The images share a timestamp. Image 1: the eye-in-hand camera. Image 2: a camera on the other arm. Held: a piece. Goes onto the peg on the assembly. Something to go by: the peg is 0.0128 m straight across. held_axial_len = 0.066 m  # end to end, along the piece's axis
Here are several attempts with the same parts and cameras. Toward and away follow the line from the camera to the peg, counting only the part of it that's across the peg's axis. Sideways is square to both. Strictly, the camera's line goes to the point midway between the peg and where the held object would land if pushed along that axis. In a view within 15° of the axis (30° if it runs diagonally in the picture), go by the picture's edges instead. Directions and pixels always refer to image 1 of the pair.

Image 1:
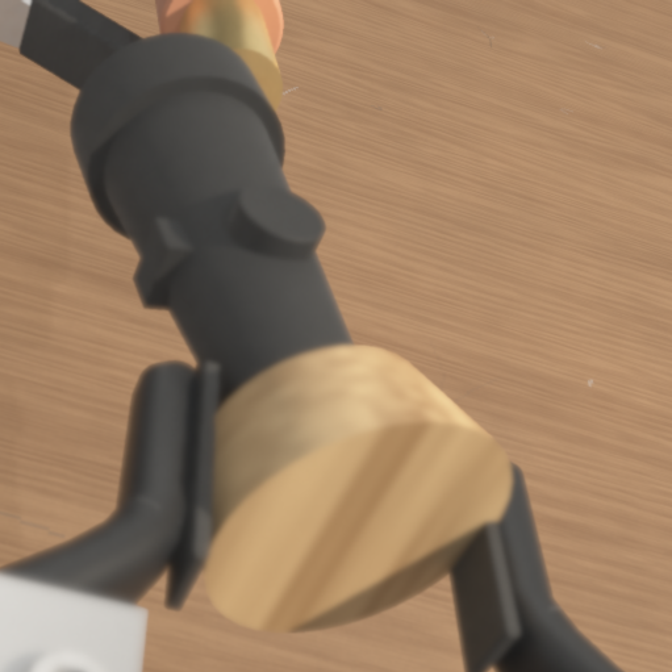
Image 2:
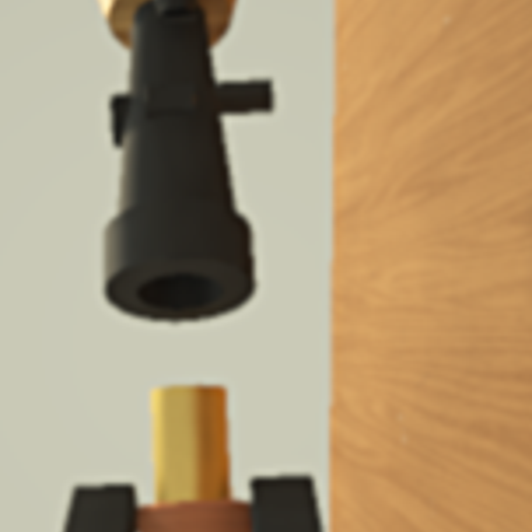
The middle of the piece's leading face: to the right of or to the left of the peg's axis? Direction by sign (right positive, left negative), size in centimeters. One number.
-1.0
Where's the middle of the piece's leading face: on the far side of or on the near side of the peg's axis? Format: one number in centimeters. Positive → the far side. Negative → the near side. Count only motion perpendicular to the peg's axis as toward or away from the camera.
-0.6
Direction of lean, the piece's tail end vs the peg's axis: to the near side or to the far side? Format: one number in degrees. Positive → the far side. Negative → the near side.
5
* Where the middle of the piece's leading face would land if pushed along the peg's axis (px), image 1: (159, 67)
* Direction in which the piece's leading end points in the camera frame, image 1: [-0.32, -0.69, 0.65]

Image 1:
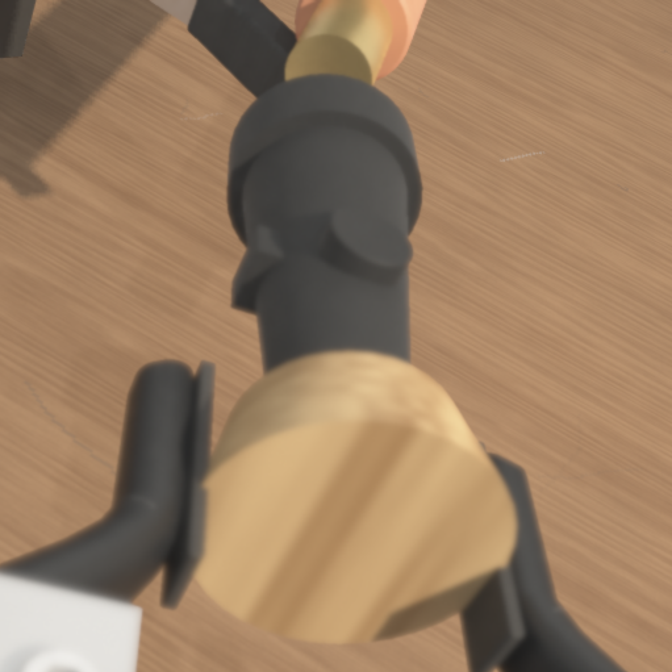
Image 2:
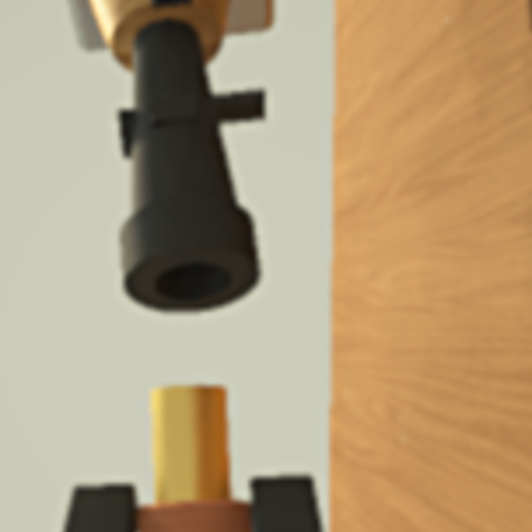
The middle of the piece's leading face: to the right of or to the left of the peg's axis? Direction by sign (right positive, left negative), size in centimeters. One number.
0.4
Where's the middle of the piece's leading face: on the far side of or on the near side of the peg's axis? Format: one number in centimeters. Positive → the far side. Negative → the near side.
0.1
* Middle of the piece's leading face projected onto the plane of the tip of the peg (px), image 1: (349, 97)
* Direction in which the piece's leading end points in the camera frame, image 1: [-0.01, -0.65, 0.76]
